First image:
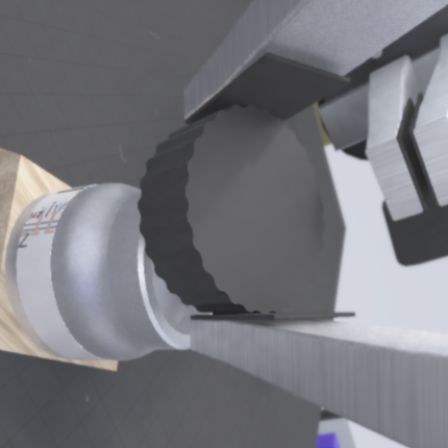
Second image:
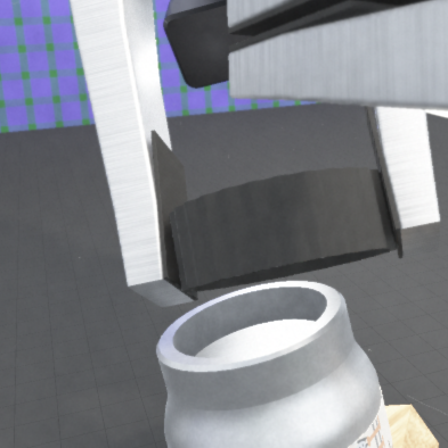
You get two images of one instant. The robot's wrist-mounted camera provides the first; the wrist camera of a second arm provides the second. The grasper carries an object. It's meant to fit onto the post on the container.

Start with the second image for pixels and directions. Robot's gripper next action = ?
Tilt the object's rear end 3.3 deg to the left and 21.2 deg toward the viewer, pivoting on its leading end. Move the object 11.2 mm to the left and 1.7 mm away from the viewer. Then slide it straight on.

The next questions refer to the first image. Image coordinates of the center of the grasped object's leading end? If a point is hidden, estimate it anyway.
(216,222)

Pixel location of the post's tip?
(187,268)

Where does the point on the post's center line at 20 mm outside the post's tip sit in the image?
(258,264)

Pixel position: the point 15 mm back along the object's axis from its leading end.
(260,212)

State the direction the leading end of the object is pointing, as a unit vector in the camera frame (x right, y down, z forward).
[-0.70, 0.01, 0.71]

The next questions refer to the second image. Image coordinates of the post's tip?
(250,318)

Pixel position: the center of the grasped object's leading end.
(290,270)

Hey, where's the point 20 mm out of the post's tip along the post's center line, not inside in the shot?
(227,233)

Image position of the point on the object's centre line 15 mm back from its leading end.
(277,203)

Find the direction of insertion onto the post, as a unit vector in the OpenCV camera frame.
[0.23, 0.96, 0.18]

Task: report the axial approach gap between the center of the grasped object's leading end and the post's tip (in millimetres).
8.8 mm

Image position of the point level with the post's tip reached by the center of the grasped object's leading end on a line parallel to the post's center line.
(300,308)

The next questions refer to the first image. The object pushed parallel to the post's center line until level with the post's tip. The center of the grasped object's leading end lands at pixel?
(186,225)

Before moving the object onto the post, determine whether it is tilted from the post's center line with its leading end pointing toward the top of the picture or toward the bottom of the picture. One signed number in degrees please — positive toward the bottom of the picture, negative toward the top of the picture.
3.0

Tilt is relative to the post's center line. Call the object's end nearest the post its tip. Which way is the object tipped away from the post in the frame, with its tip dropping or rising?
dropping
